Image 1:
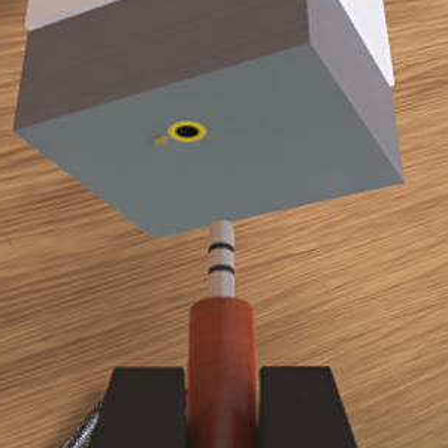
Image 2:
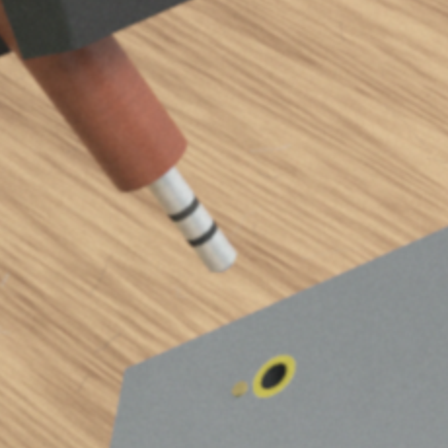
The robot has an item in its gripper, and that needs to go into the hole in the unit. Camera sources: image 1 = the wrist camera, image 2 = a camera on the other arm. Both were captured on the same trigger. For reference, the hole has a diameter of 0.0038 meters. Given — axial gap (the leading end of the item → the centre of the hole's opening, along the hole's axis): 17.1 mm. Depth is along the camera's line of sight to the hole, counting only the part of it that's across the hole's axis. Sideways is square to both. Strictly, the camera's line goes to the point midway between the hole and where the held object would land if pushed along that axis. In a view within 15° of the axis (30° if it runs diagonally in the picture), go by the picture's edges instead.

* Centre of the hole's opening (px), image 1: (187, 131)
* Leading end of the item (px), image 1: (220, 223)
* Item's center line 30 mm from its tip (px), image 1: (222, 433)
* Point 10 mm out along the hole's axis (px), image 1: (185, 188)
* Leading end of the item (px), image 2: (224, 265)
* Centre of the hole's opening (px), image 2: (274, 376)
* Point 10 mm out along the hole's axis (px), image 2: (221, 323)
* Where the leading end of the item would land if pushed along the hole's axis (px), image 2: (315, 360)
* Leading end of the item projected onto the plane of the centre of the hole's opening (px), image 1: (220, 123)

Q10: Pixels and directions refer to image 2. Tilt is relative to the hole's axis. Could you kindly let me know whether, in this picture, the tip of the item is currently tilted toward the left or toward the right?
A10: The tip is tilted toward the left.

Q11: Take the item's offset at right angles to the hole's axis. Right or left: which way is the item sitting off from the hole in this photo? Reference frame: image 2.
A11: right

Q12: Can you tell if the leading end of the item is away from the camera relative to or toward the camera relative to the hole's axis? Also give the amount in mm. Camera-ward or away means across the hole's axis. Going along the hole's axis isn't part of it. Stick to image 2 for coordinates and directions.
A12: Toward, 3.4 mm

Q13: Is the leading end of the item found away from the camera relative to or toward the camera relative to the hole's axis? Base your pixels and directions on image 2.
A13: Toward

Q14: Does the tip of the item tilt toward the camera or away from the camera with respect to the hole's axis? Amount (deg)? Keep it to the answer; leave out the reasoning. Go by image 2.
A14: Toward, 3.7°

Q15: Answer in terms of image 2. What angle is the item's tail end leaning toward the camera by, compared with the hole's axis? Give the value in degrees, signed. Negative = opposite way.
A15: -3.7

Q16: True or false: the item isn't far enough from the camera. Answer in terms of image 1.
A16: True

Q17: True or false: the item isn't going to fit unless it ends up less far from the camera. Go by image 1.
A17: False
